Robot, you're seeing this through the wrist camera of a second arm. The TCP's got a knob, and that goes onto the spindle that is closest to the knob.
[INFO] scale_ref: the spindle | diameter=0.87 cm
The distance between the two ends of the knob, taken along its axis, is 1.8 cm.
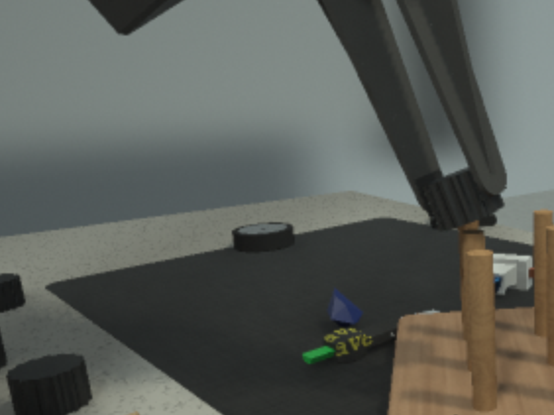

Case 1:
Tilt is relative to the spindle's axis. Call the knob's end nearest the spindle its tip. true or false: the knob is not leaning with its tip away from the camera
true
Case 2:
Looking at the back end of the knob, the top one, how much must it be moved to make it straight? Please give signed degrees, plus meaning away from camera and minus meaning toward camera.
-4°
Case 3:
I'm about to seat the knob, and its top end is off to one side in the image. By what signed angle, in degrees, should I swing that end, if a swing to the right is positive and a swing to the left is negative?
19°
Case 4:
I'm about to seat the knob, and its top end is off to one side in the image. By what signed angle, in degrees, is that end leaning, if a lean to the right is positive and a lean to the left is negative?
-19°
